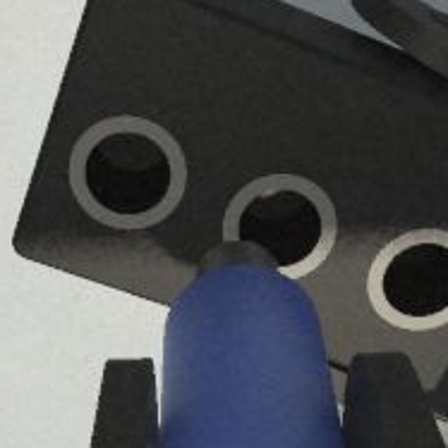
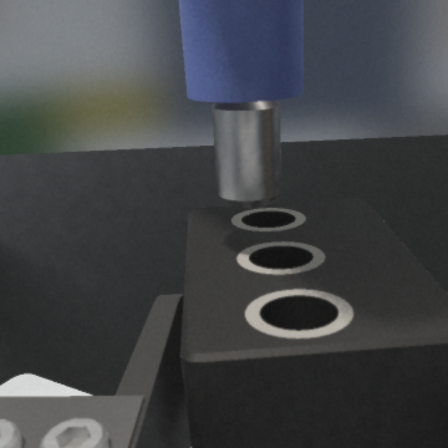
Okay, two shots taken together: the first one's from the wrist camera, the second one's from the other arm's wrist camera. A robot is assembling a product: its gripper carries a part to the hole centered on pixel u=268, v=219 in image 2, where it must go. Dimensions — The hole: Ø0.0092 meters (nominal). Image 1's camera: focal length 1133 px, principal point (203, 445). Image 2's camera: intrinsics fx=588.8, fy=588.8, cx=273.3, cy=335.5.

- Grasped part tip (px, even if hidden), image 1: (237, 274)
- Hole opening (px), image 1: (127, 174)
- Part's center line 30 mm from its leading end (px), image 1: (249, 427)
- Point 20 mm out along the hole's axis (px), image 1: (118, 250)
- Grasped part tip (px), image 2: (250, 201)
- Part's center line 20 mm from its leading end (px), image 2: (242, 42)
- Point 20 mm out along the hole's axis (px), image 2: (264, 90)
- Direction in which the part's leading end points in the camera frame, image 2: [0.03, 0.88, 0.48]
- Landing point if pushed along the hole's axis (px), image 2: (252, 249)
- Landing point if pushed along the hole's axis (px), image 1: (234, 247)

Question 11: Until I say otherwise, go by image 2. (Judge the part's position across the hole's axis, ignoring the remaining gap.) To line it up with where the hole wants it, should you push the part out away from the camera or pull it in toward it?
Push out

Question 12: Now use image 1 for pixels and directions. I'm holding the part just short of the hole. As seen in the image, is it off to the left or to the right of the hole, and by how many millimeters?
To the right, 12 mm

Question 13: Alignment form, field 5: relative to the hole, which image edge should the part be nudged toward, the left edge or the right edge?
Left edge
